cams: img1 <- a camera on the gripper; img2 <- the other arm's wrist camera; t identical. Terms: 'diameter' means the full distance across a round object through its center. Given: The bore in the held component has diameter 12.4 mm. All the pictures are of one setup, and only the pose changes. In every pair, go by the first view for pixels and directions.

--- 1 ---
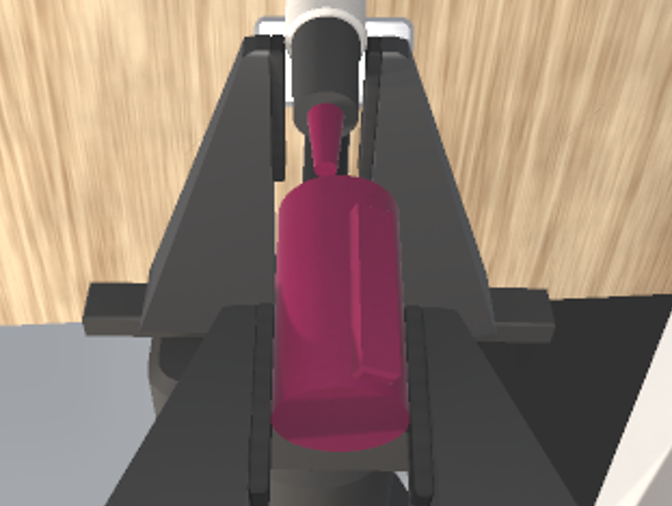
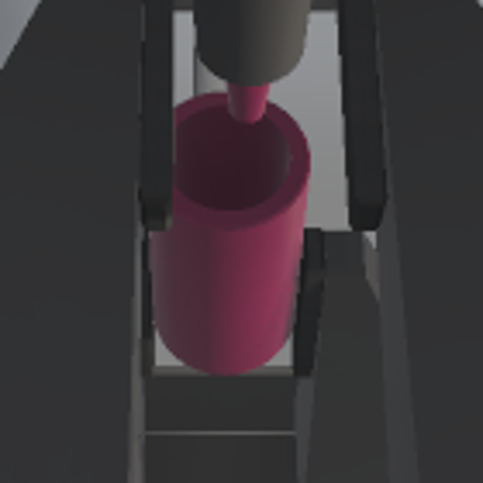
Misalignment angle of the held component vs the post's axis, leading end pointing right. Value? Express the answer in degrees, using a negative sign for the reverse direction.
0

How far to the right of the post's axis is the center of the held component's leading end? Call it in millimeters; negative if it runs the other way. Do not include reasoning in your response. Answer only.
2

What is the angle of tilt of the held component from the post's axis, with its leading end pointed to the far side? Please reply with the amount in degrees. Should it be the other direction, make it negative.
0

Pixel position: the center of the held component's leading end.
(338, 214)

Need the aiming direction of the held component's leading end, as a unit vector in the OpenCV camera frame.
[0.02, -0.85, 0.53]

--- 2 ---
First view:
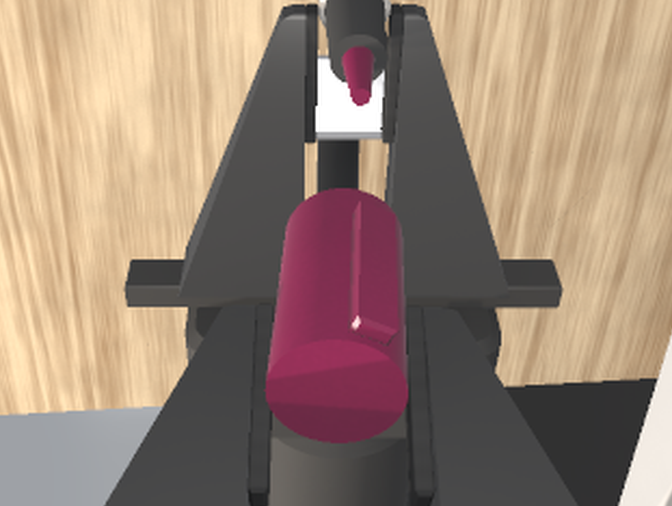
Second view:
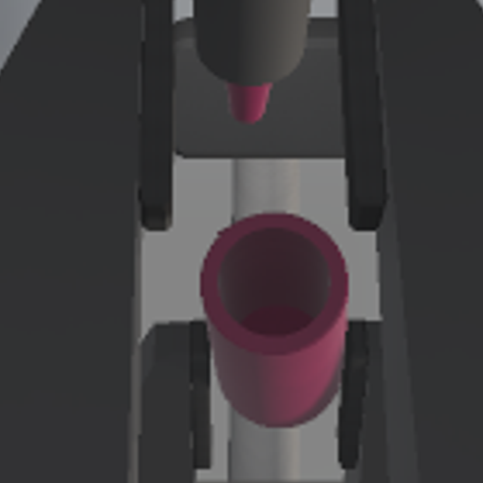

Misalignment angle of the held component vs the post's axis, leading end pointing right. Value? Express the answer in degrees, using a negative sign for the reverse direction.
3

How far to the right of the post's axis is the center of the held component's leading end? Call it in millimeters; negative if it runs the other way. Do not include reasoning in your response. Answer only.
-4

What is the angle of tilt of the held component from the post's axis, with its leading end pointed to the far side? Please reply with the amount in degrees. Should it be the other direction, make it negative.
10

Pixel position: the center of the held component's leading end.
(343, 237)

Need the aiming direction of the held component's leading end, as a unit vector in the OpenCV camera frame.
[0.07, -0.66, 0.75]

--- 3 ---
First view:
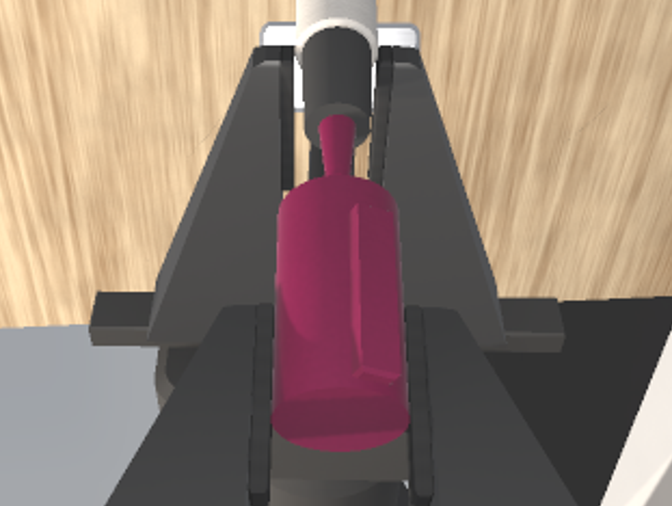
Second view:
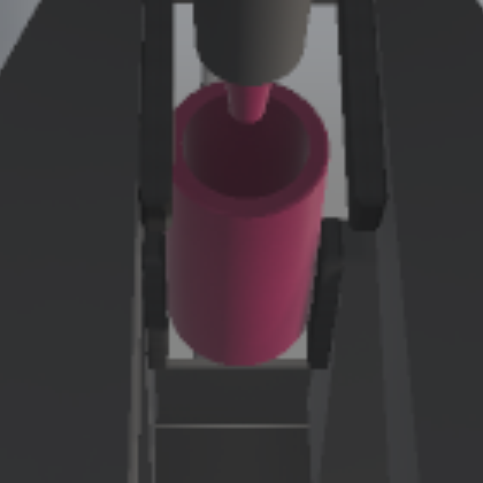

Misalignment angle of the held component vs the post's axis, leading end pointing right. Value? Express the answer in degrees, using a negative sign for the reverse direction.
0

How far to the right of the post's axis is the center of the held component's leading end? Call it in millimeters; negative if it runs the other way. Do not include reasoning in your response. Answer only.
0

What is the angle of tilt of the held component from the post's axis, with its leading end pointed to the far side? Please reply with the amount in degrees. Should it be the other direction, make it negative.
0

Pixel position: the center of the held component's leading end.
(338, 214)

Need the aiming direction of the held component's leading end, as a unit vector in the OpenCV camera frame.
[0.02, -0.85, 0.53]

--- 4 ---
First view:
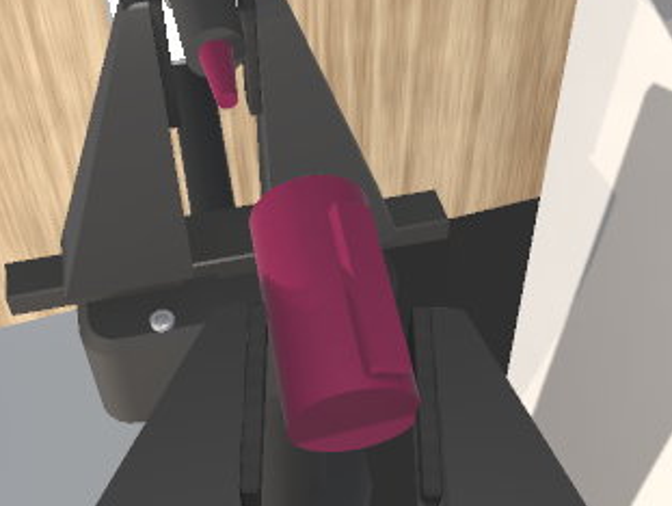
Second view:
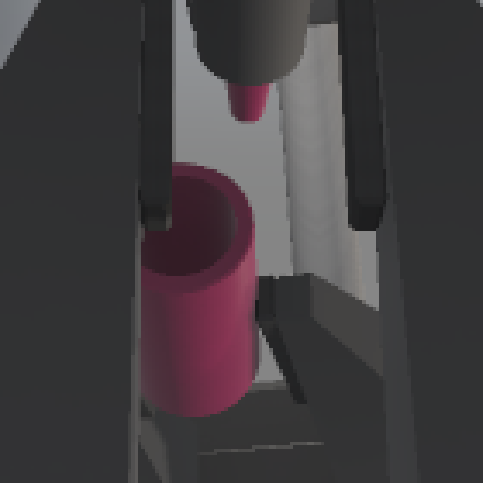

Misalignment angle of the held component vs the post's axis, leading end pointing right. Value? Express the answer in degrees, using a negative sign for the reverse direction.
3

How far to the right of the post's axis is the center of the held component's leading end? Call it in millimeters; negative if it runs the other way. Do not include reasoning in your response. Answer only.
7

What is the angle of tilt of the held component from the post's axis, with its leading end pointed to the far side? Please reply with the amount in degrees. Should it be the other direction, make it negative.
1

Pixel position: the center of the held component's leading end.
(308, 214)

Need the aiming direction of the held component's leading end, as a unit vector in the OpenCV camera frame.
[-0.16, -0.85, 0.50]

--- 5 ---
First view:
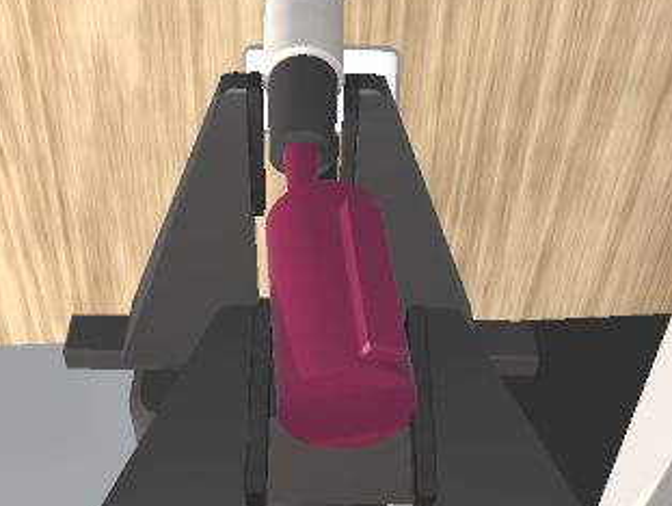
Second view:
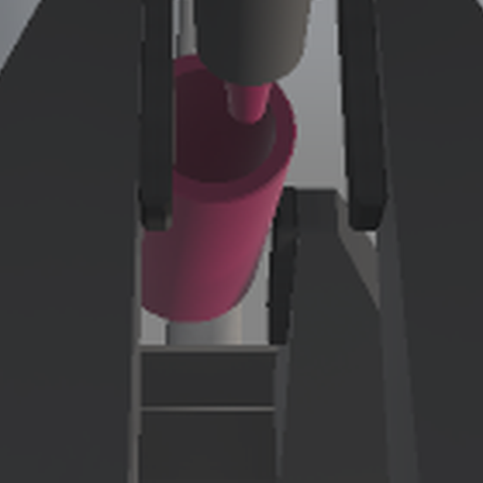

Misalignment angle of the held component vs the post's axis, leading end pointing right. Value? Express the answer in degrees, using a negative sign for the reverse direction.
-5

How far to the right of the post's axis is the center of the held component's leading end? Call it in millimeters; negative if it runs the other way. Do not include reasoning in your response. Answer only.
3

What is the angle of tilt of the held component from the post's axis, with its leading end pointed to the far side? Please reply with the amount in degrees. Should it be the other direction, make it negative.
7

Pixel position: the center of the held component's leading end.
(324, 224)

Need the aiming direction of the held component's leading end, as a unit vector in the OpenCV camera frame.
[-0.06, -0.77, 0.64]

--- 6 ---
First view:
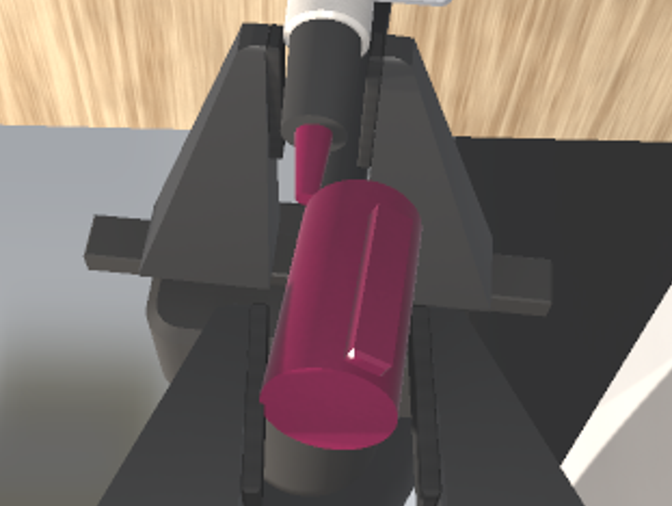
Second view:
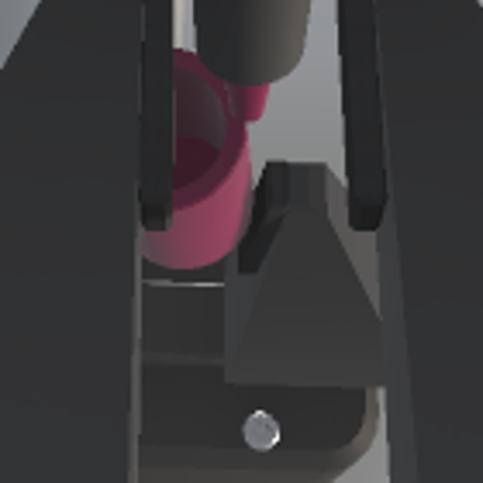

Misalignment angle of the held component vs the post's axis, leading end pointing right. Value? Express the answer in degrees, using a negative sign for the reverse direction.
4

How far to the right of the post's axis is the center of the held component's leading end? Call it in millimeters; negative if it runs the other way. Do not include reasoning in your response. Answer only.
8

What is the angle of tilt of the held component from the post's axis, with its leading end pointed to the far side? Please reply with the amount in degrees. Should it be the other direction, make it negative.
19

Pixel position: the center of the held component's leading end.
(362, 223)

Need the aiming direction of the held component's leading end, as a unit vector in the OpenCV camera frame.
[0.17, -0.77, 0.61]
